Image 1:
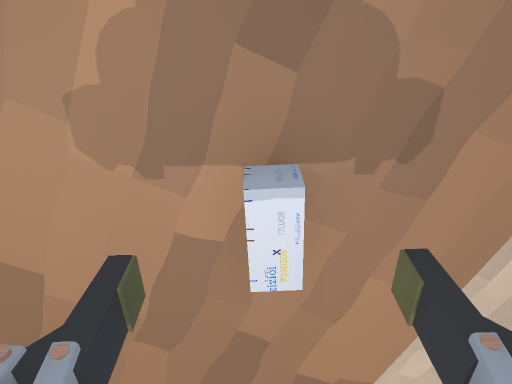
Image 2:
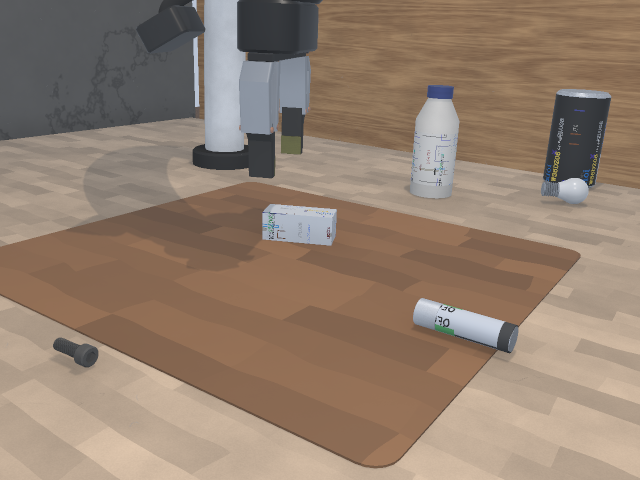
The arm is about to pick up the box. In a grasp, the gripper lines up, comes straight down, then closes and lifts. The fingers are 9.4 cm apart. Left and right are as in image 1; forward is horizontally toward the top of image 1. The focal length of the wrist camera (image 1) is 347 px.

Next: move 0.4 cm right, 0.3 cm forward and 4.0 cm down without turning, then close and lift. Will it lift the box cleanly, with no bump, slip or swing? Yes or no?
No

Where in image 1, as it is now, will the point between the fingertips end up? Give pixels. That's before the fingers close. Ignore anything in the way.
(272, 209)

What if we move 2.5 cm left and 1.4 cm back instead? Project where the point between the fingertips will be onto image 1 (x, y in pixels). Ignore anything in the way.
(203, 301)

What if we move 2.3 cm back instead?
(267, 316)

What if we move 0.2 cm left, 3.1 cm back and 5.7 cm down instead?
(260, 244)
